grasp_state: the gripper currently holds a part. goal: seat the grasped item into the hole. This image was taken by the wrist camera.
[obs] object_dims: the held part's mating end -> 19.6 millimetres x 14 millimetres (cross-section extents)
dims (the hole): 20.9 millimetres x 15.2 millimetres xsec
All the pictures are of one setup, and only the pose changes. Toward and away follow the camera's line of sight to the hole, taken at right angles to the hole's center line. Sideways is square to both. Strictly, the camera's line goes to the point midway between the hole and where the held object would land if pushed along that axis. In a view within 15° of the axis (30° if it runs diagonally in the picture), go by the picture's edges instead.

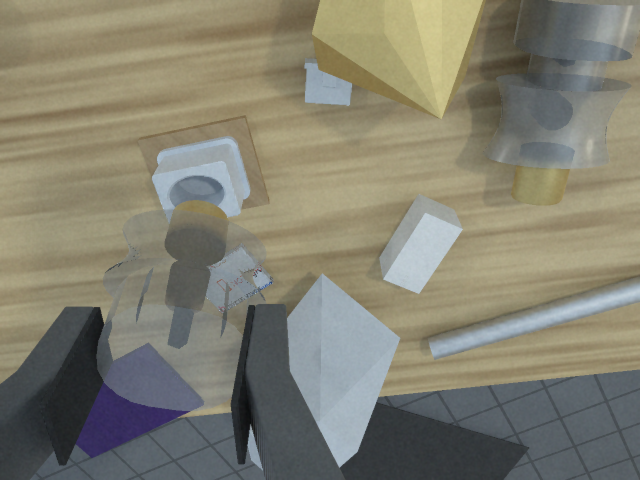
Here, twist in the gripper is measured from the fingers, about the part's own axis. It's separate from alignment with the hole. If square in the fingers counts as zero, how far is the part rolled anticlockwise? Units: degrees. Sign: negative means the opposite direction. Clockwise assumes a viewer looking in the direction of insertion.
-17.2

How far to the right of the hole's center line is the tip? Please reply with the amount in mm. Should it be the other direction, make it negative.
4

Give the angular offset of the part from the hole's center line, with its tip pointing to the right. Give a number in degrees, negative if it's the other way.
-4.1

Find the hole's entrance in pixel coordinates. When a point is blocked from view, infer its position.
(196, 195)

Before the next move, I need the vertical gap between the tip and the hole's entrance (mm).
15

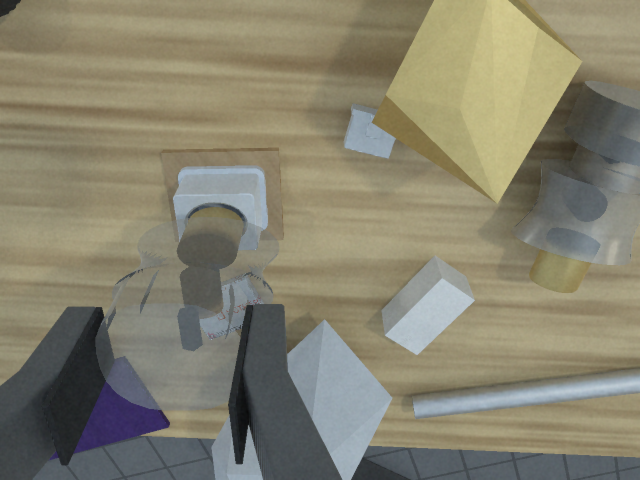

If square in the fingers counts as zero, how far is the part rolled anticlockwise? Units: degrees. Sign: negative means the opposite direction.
0.0

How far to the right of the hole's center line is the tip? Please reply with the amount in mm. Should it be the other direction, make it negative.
0

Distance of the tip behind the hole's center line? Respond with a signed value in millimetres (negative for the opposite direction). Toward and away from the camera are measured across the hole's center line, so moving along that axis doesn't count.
0

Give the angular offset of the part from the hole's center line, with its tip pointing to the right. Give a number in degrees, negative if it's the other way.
0.0

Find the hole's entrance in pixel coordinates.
(216, 223)

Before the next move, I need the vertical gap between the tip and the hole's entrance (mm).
0

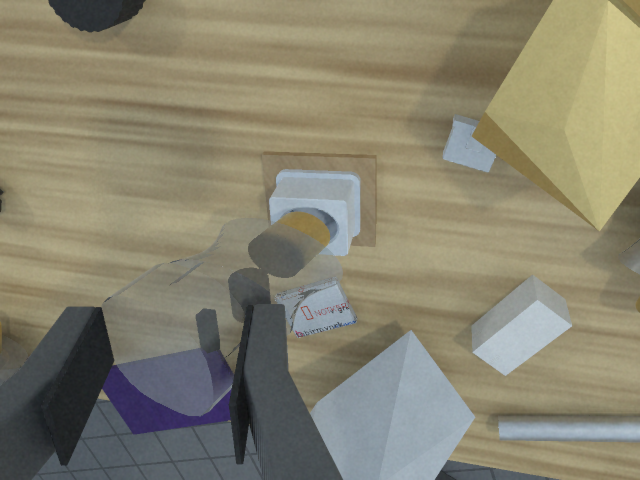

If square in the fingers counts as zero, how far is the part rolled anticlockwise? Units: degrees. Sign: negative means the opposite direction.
0.5

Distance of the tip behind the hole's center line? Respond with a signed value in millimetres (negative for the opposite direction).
-6

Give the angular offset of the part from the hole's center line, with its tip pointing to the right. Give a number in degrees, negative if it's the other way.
17.7

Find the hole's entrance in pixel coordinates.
(308, 227)

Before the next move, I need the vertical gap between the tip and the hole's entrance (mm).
12

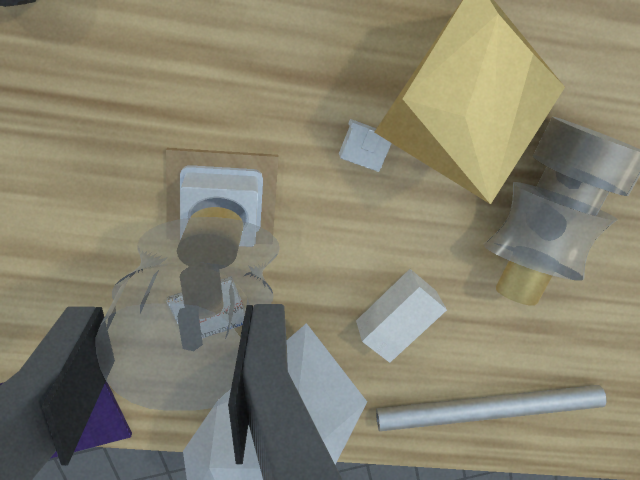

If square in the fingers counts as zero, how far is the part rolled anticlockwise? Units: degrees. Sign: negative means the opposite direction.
0.0

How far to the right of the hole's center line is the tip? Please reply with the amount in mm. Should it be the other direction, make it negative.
0

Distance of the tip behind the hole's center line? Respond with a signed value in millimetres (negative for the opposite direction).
-2

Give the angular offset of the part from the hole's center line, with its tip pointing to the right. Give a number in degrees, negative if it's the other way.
4.3

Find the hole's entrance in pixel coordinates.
(218, 218)

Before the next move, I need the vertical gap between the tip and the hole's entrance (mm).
10

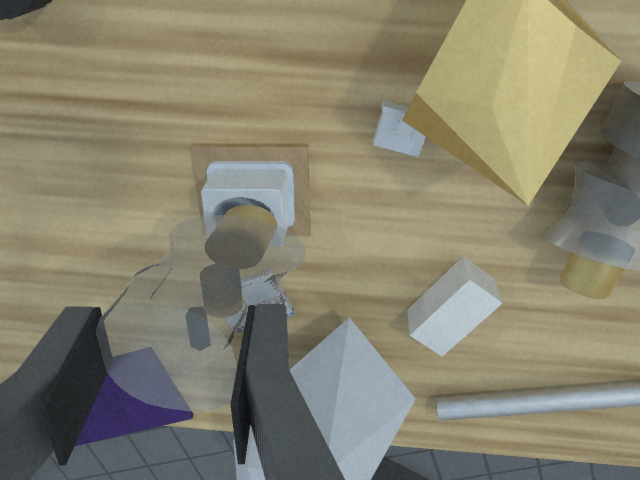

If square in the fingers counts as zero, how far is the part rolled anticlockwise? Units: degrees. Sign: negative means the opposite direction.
0.1

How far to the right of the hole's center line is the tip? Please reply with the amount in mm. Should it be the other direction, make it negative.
3

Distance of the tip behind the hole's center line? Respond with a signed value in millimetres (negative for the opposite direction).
-1

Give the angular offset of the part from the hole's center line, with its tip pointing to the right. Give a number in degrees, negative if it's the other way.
7.0

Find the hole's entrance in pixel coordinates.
(243, 218)

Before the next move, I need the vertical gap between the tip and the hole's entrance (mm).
3

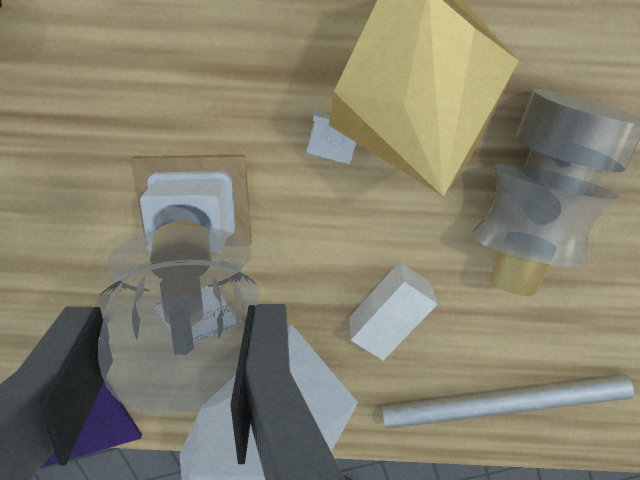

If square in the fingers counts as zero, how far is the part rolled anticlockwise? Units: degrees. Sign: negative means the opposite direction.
0.0

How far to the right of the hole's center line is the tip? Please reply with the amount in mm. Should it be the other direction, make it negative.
2

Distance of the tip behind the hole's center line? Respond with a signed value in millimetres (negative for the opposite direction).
1

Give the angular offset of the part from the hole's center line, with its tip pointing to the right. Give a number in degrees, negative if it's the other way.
-9.4

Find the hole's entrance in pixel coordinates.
(182, 225)

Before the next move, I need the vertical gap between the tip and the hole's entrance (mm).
7

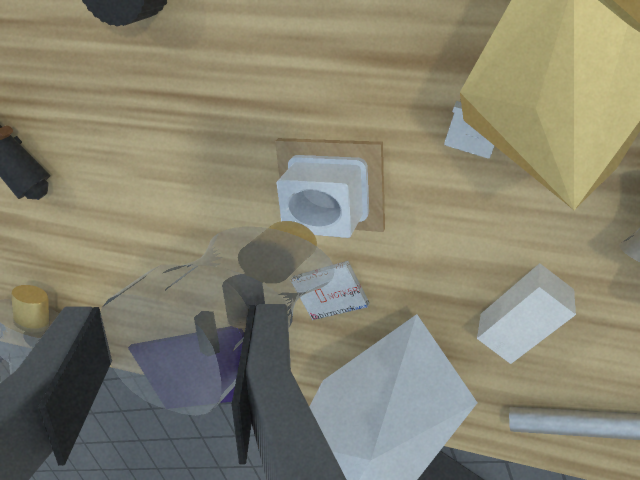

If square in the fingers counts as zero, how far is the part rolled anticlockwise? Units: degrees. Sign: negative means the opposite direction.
3.4

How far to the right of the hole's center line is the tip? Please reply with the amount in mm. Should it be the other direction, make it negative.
0

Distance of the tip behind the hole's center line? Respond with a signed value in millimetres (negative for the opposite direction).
0

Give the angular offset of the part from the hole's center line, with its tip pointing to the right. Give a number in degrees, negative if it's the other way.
8.0

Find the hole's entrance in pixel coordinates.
(313, 209)

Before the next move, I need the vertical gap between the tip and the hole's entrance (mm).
23

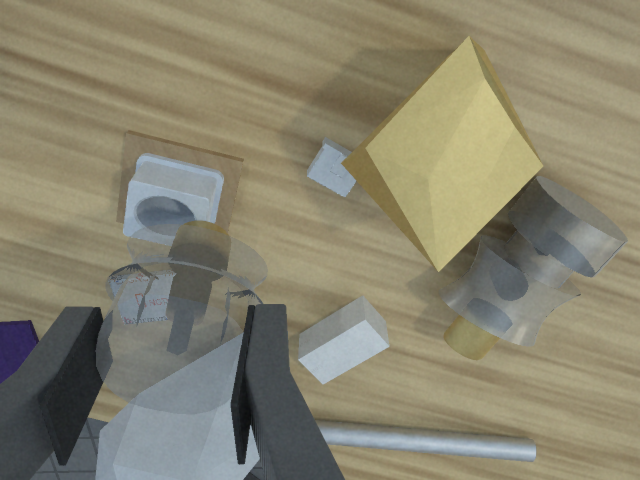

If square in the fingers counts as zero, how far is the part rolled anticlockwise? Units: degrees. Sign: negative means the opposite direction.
-17.6

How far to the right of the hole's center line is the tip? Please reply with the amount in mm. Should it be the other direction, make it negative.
15

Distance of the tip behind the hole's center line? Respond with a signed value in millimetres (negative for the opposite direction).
1

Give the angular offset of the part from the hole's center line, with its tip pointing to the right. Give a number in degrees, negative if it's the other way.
-1.5

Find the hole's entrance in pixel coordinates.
(165, 217)

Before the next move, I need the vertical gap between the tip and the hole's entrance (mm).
1
